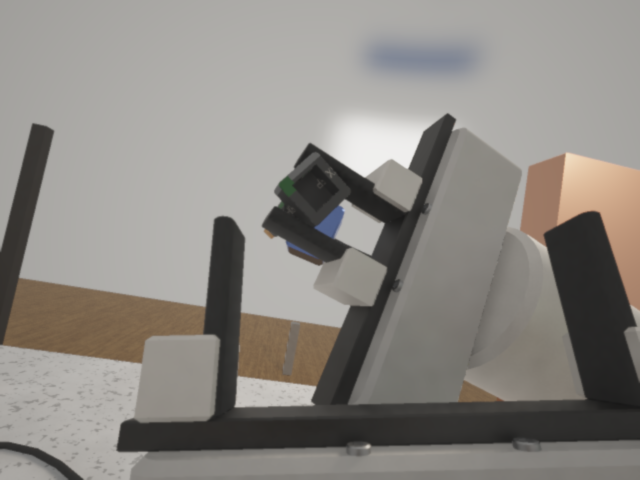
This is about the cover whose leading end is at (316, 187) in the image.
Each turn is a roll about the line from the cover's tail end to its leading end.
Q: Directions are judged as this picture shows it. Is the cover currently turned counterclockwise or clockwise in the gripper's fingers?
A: clockwise
